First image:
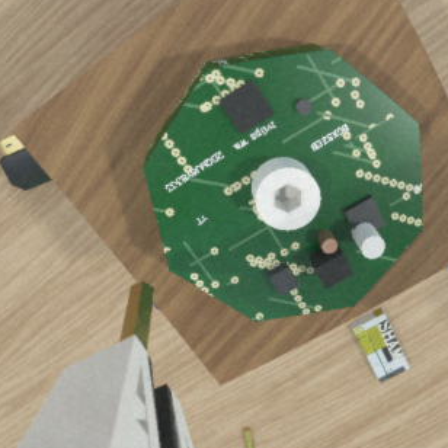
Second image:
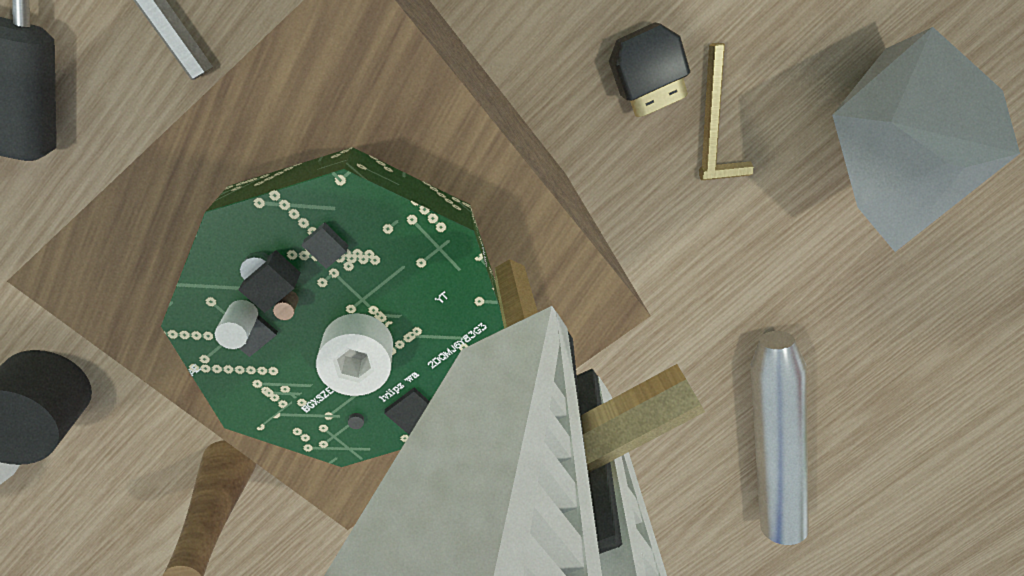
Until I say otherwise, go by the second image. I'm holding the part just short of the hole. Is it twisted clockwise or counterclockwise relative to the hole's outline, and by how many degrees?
Clockwise, 7.5 degrees.
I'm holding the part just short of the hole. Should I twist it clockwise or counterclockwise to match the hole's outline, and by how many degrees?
Counterclockwise, 7.5 degrees.
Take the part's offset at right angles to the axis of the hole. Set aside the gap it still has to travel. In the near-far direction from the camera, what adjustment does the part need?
Move it farther from the camera.
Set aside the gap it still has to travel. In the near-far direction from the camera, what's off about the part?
It's too near the camera.
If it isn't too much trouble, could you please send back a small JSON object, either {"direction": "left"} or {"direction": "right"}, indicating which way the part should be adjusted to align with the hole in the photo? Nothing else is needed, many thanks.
{"direction": "left"}
